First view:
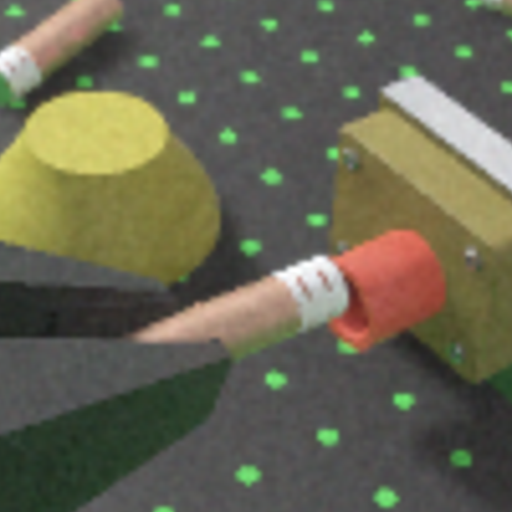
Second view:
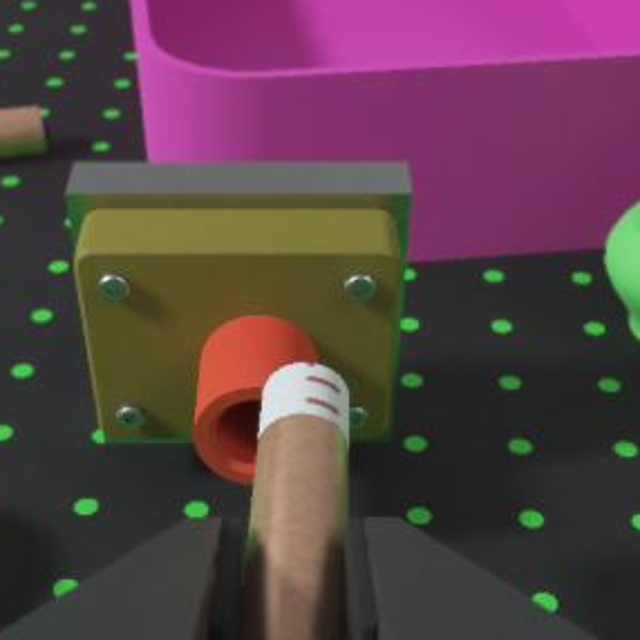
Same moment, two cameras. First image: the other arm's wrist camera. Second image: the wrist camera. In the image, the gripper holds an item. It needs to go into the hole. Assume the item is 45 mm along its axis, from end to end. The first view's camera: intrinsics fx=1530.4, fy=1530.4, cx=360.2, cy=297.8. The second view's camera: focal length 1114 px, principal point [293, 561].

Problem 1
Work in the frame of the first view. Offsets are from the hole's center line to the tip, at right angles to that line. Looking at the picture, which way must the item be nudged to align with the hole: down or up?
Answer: Down

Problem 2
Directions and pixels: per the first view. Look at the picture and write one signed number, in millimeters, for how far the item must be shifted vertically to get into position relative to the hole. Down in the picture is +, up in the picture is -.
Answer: +4 mm

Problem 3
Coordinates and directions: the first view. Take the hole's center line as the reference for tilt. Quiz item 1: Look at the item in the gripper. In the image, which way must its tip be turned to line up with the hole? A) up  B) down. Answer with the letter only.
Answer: A

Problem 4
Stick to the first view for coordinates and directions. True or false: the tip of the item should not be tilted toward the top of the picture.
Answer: False

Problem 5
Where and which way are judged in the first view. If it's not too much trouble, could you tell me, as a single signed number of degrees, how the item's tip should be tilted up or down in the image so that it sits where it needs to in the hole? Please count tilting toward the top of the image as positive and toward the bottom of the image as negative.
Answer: +2°

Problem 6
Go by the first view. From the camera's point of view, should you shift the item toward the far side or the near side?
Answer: The far side

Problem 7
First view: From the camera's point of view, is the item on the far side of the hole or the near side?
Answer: The near side

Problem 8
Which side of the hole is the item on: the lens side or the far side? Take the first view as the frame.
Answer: the lens side

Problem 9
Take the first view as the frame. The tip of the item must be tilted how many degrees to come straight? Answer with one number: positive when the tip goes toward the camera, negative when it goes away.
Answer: -2°
